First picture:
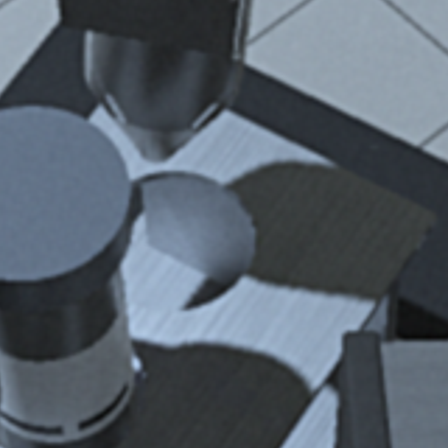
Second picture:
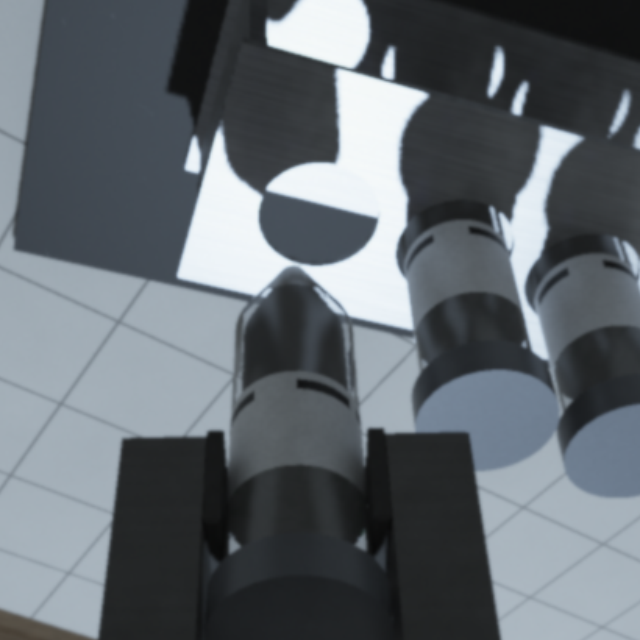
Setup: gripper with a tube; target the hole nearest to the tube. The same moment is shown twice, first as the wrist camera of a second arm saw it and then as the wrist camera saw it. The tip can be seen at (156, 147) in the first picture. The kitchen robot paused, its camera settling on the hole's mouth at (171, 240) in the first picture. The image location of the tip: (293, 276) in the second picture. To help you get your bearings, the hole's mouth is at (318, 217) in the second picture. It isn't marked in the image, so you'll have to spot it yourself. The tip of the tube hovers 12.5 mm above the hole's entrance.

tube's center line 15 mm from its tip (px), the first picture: (163, 73)
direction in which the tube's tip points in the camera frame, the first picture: [-0.06, 0.45, 0.89]
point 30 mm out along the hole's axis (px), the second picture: (325, 334)
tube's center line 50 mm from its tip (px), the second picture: (296, 483)
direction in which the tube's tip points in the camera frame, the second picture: [-0.02, -0.68, 0.73]
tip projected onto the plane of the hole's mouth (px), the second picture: (291, 230)
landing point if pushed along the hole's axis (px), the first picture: (161, 205)
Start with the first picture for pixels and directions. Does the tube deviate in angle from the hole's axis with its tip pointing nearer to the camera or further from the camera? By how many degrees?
further, 1 degree
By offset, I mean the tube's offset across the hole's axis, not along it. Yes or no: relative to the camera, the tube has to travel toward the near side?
Yes
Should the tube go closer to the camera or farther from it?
Closer
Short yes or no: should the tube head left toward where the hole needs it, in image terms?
No
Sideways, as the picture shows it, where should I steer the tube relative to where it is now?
Further right
